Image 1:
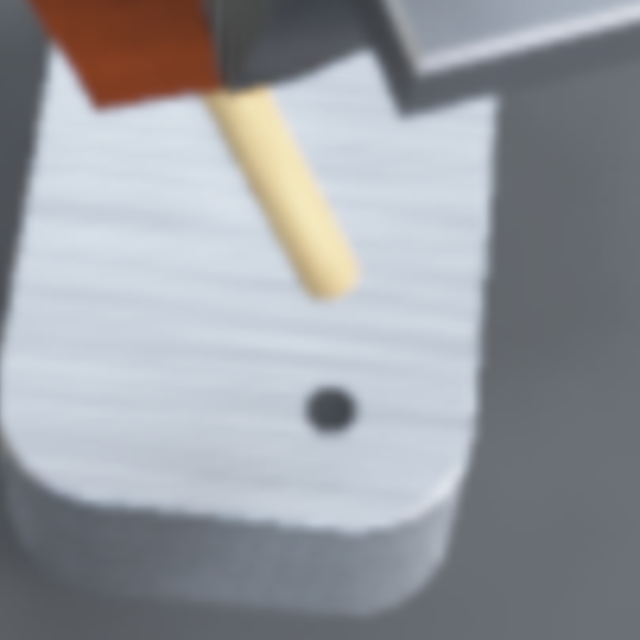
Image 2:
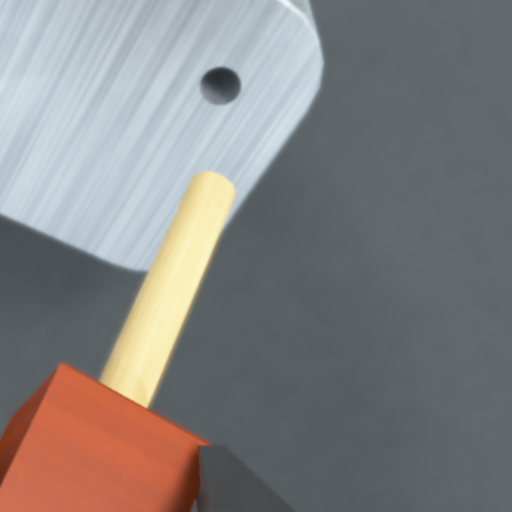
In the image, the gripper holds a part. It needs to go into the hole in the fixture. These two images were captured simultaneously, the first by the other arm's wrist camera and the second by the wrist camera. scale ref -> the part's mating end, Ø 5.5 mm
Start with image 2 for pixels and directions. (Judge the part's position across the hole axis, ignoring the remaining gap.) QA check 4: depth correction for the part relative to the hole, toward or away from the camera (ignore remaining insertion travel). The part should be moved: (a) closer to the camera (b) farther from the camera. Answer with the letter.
a
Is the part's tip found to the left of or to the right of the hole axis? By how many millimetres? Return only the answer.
Left, 1.5 mm
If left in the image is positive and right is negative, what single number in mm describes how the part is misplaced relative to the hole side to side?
+1.5 mm
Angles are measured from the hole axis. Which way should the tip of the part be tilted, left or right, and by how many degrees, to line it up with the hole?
Left, 20 degrees
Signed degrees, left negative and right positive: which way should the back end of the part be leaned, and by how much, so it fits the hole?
+20°
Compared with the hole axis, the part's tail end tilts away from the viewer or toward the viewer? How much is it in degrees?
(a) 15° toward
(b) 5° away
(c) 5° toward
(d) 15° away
d
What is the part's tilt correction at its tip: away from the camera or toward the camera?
The tip needs 15° away from the camera.
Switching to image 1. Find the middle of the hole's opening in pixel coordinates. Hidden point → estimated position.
(330, 410)
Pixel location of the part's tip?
(331, 280)
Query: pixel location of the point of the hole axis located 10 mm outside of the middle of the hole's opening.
(336, 364)
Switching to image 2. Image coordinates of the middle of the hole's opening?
(220, 86)
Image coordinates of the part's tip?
(213, 186)
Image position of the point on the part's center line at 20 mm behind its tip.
(154, 321)
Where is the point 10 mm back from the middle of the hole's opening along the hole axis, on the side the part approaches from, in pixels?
(222, 120)
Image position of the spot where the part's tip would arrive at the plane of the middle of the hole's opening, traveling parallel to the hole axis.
(209, 91)
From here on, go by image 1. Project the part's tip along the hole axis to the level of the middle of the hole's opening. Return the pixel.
(318, 400)
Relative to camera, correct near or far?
Near
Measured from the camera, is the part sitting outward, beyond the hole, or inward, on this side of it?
Outward
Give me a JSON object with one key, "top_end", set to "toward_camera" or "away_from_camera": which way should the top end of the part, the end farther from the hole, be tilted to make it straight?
{"top_end": "toward_camera"}
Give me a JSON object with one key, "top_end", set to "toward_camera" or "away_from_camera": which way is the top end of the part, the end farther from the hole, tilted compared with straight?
{"top_end": "away_from_camera"}
